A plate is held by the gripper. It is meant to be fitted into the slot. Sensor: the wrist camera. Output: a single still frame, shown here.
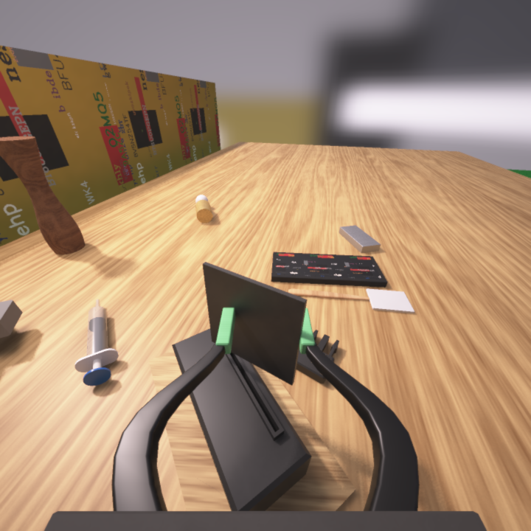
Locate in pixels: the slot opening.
(250, 384)

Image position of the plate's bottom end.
(249, 360)

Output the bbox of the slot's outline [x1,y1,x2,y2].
[227, 348, 279, 432]

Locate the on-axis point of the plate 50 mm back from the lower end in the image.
(249, 290)

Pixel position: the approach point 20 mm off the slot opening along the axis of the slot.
(249, 364)

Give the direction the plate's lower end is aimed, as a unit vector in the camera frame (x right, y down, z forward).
[-0.03, 0.85, 0.52]

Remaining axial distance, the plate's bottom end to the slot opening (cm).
1.2 cm

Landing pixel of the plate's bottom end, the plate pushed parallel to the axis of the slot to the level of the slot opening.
(250, 372)

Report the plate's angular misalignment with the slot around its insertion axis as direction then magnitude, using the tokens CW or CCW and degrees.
CCW 27

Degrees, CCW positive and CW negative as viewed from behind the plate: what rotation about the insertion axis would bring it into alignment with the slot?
-27°

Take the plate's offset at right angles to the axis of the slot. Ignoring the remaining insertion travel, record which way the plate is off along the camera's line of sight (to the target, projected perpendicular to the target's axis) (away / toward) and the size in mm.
Away, 8 mm

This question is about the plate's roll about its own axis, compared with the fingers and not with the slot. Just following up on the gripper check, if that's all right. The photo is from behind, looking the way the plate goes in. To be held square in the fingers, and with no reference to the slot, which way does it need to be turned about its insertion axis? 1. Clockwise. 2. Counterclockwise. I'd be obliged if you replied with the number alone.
2

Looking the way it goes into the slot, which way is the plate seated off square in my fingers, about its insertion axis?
Clockwise

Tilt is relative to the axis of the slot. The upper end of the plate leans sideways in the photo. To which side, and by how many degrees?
Right, 2°

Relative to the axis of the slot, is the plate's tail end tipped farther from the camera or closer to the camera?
farther

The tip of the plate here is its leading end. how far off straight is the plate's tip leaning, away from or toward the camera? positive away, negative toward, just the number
-3°
